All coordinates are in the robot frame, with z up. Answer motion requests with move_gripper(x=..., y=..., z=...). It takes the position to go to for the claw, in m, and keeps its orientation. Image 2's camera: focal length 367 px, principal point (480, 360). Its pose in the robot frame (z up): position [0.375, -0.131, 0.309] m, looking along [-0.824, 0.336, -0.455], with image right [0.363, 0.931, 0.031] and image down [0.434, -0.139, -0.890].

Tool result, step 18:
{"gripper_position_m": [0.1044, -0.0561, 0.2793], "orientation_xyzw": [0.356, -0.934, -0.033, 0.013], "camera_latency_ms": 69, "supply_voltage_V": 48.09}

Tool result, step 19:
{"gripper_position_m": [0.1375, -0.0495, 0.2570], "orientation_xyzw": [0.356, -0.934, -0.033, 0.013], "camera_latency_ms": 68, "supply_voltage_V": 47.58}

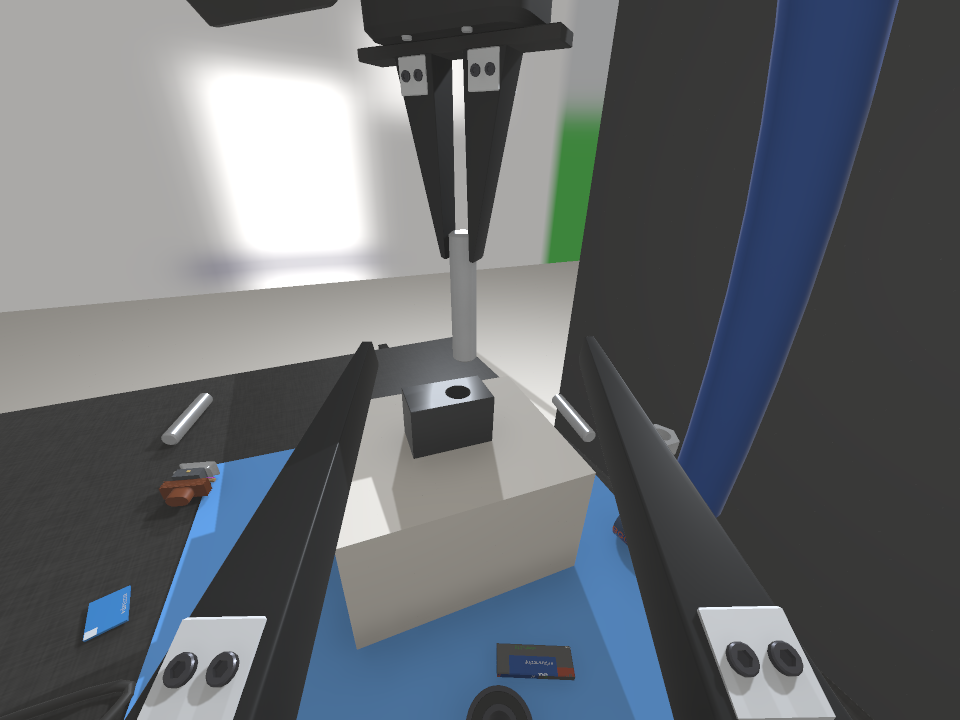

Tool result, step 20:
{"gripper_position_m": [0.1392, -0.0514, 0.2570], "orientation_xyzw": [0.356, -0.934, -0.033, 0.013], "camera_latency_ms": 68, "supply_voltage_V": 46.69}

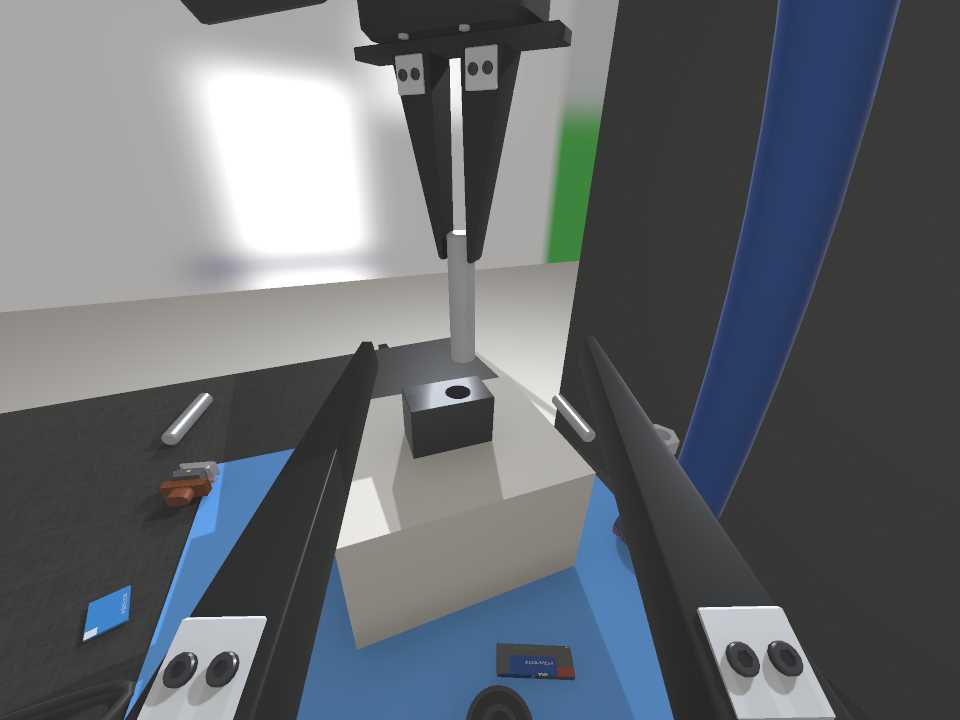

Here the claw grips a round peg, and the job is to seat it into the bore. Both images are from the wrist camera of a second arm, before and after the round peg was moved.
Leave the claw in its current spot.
move_gripper(x=0.1392, y=-0.0514, z=0.2570)
